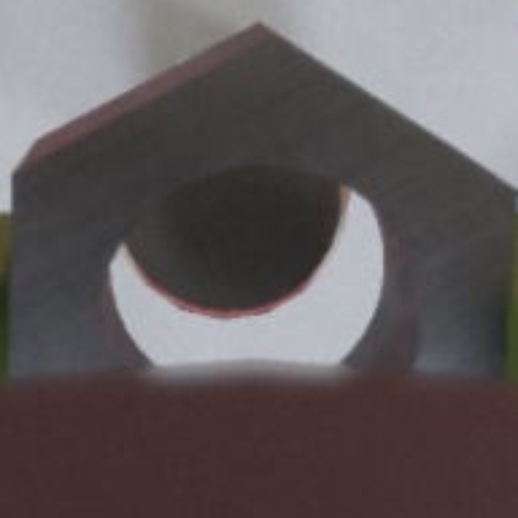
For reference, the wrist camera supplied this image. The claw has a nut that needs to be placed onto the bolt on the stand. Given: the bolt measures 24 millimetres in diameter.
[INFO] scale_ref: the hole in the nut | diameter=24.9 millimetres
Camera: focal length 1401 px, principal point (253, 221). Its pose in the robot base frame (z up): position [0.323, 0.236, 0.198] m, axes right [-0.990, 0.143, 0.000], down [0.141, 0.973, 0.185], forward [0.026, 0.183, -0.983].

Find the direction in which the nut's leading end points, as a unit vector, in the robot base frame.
[0.06, -0.01, -1.00]

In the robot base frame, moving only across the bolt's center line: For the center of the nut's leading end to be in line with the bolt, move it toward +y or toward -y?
-y

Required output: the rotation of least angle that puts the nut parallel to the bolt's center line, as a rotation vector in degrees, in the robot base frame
[1, 3, 0]

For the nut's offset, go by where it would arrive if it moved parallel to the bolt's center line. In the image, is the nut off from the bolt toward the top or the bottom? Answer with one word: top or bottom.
bottom

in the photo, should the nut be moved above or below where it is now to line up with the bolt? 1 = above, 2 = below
1

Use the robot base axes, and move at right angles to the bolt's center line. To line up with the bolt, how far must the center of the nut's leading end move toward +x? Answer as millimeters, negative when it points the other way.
1

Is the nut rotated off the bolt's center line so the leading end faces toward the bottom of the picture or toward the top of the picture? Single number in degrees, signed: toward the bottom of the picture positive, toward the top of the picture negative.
0

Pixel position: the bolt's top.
(228, 202)

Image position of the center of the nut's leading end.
(247, 267)

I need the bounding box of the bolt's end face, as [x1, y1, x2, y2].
[115, 89, 341, 311]

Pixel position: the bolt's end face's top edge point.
(227, 89)

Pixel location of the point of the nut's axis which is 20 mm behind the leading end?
(261, 324)

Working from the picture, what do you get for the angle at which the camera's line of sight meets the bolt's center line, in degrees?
10°

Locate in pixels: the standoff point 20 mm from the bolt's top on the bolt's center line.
(223, 244)

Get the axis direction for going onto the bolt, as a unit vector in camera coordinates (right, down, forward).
[0.00, -0.18, 0.98]

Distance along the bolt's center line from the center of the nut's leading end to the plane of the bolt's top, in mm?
Can't tell exactly when looking along the axis: roughly 5 to 20 mm. A look from the side would help.

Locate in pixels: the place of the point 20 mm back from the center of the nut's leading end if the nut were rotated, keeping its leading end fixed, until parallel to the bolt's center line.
(246, 323)

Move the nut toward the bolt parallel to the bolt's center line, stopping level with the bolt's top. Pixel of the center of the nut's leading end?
(248, 249)
